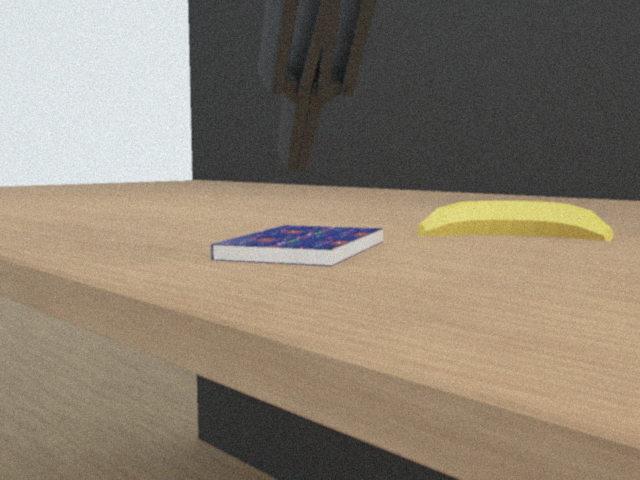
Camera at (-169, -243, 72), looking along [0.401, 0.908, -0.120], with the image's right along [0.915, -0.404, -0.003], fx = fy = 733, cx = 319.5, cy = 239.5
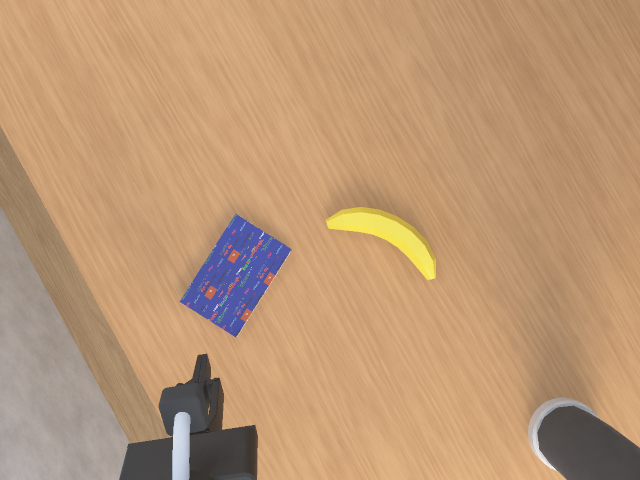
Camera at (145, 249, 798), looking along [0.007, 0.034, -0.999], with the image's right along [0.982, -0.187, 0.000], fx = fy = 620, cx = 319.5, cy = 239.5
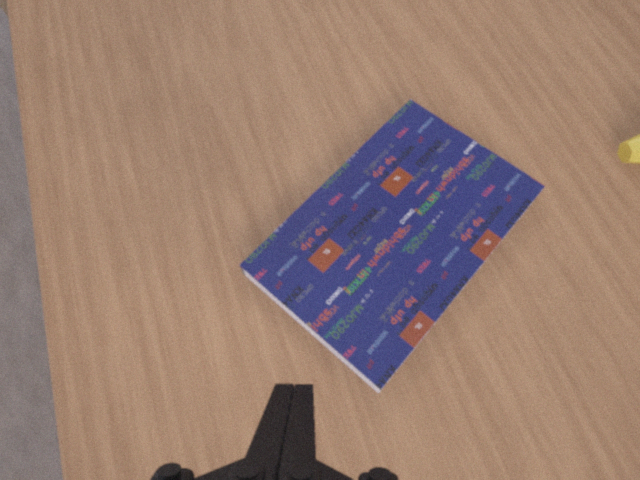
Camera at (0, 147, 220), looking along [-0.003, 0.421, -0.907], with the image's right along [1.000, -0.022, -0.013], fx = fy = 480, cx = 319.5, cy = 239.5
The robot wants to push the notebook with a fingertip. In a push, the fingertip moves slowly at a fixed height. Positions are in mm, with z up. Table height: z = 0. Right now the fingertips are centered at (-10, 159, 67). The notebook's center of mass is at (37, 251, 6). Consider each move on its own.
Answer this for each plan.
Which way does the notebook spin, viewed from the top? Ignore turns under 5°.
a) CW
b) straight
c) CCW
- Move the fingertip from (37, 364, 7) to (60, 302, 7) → a
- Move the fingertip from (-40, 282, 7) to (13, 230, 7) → c
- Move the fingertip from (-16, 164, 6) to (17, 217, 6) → b
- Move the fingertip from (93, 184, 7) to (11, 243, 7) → a
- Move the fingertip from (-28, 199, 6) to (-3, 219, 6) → b
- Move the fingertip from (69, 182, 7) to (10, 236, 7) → a
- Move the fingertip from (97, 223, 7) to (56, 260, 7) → c
